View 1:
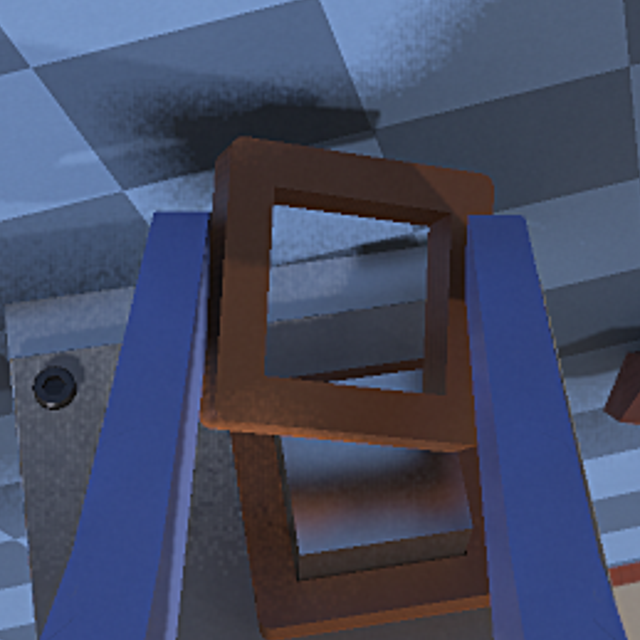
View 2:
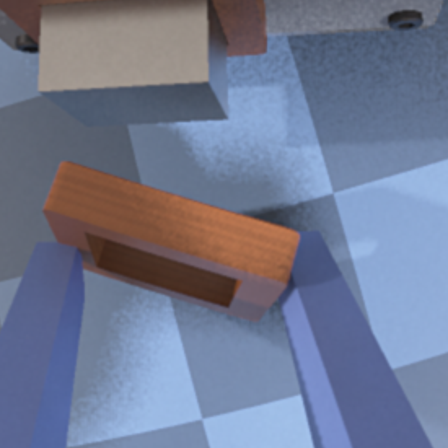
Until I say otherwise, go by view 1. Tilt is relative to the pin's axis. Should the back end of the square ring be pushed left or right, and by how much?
Left, 19°

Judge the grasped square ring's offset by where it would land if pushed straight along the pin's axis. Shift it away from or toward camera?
Toward

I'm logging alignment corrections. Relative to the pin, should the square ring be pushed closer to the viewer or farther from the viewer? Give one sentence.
It should be pushed closer to the viewer.

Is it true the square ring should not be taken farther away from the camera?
Yes

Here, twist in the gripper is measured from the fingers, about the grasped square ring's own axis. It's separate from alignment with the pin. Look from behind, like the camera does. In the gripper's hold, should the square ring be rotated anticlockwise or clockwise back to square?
It should be rotated anticlockwise by 2 degrees.

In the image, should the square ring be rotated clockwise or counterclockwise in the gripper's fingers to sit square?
counterclockwise

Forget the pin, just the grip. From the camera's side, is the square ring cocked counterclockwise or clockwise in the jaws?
clockwise

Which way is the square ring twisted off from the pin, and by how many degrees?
Clockwise, 10°

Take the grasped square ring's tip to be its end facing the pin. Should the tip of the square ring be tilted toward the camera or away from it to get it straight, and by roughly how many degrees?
Toward the camera, 9°

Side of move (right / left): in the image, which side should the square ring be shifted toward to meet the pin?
Right
